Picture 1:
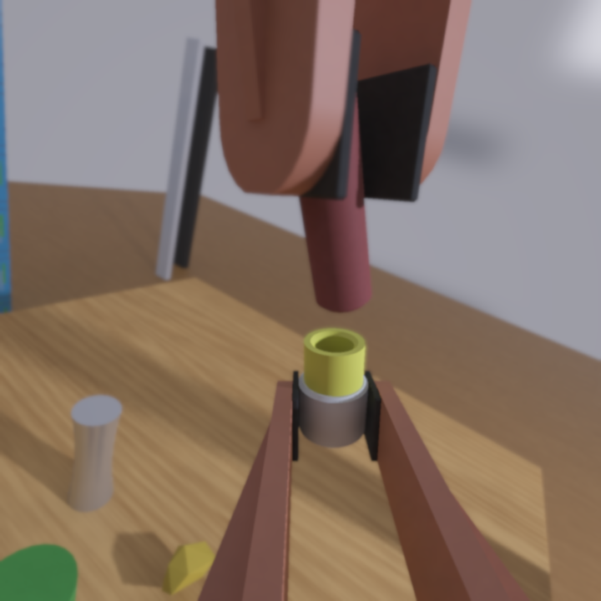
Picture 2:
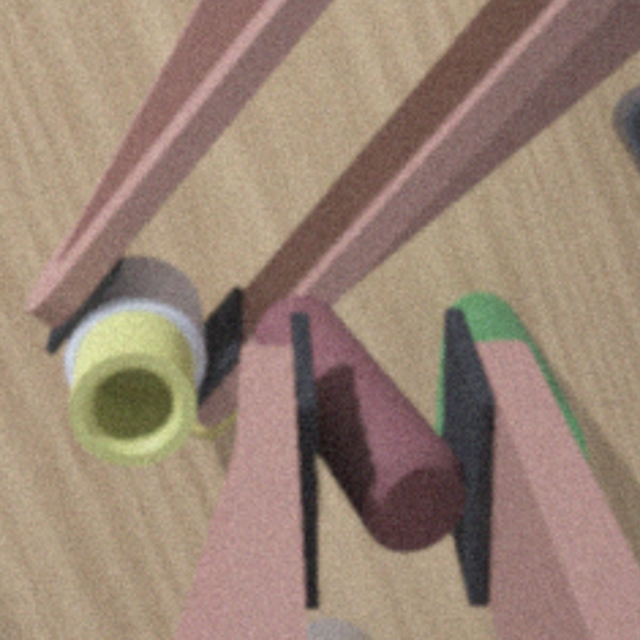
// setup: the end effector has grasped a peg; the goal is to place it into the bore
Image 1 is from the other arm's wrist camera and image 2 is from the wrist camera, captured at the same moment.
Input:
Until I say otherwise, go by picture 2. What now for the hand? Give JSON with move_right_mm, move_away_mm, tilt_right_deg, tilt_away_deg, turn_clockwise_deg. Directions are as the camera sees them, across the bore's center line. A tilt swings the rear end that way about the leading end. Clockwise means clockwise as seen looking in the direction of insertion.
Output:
{"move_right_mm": -19.0, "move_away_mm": 20.2, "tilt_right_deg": -13, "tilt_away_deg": 1, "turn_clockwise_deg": 0}

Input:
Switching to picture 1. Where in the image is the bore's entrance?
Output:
x=334, y=341

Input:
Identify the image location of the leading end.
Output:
x=343, y=301

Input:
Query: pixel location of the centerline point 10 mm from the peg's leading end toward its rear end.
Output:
x=337, y=246

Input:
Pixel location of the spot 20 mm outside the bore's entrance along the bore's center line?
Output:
x=336, y=267

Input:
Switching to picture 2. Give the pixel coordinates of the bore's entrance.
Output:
x=133, y=410

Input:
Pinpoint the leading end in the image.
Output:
x=294, y=333

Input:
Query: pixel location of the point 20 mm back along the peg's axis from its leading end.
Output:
x=364, y=428

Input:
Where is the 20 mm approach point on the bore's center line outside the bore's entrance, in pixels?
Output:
x=127, y=506

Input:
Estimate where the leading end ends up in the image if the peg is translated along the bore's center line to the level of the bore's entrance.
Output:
x=275, y=251

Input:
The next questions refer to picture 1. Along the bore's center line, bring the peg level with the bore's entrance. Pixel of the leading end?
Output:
x=339, y=407

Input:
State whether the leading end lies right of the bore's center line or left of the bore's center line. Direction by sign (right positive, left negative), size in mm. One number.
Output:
1.7
